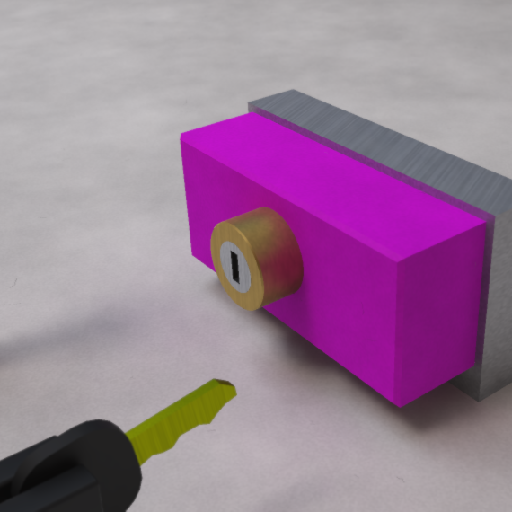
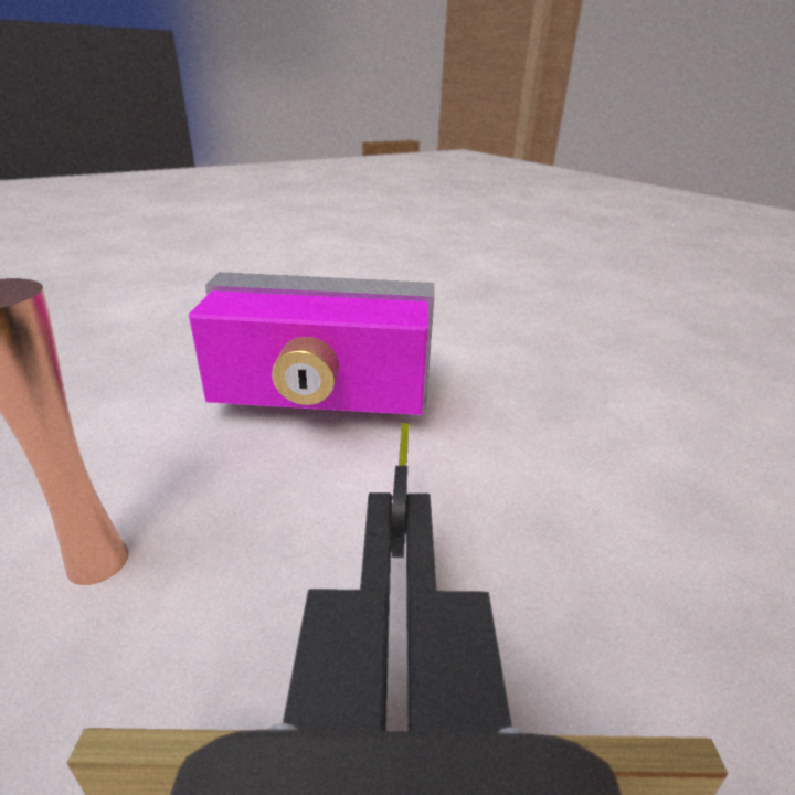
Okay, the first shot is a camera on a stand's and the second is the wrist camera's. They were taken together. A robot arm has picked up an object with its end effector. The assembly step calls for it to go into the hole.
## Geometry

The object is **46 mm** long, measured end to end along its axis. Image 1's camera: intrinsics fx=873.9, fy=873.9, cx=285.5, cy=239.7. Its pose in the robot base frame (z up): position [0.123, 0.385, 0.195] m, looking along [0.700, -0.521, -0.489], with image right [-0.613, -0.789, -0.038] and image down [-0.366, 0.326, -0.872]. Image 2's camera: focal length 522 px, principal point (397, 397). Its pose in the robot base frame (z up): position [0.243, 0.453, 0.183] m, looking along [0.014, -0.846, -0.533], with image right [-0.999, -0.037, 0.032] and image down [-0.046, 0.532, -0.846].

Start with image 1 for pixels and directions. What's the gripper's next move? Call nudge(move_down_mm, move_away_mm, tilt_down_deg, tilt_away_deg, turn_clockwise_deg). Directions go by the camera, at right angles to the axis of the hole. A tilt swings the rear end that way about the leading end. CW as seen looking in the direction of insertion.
nudge(-24.6, 31.9, -6, -5, 1)
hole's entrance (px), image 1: (235, 267)
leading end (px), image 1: (232, 388)
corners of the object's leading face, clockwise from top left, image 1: (228, 380), (235, 386), (237, 395), (230, 389)
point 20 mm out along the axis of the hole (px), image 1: (166, 295)
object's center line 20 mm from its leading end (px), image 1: (148, 441)
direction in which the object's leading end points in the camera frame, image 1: [0.79, -0.44, 0.44]
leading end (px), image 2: (405, 425)
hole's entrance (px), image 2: (302, 379)
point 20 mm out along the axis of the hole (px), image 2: (290, 408)
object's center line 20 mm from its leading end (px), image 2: (402, 470)
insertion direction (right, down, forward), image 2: [0.06, -0.53, 0.85]
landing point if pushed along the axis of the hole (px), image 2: (408, 383)
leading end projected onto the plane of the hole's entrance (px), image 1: (337, 337)
